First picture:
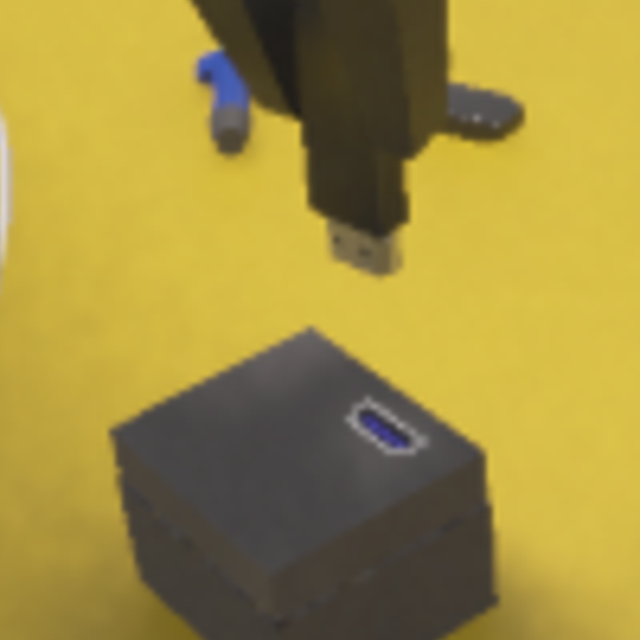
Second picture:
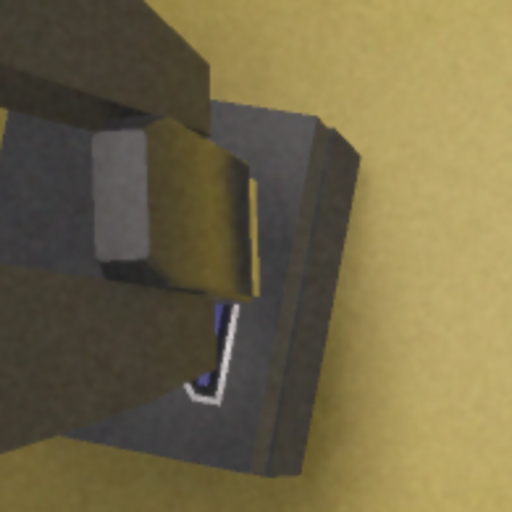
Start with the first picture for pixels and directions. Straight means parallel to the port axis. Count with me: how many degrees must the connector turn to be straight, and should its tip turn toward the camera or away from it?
2 degrees, toward the camera.
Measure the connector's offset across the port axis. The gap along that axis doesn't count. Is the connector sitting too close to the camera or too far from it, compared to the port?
Too far
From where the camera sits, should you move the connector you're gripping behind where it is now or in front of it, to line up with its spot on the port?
In front
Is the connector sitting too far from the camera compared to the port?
Yes
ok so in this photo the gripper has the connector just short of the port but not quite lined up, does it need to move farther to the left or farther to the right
farther to the right
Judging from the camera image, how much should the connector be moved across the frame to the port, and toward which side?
1.1 mm toward the right
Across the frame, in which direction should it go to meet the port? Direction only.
right
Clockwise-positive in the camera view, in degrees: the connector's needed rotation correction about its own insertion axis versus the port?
12°
